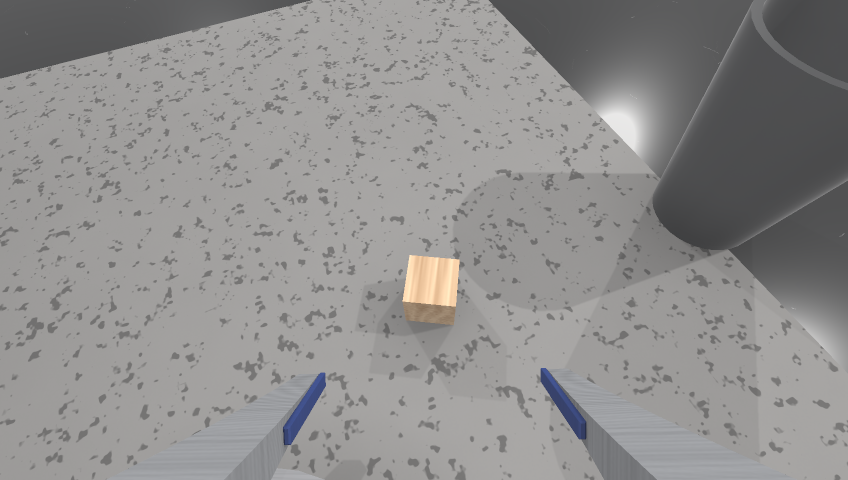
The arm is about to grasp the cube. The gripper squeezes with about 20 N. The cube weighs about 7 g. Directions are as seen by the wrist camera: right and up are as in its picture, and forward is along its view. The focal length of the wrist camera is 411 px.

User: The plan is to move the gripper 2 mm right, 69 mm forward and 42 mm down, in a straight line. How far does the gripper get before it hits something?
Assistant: About 43 mm

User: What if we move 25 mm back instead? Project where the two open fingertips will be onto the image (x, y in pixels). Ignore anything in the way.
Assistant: [299, 416] and [571, 410]

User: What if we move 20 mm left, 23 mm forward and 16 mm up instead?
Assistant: [282, 309] and [462, 305]
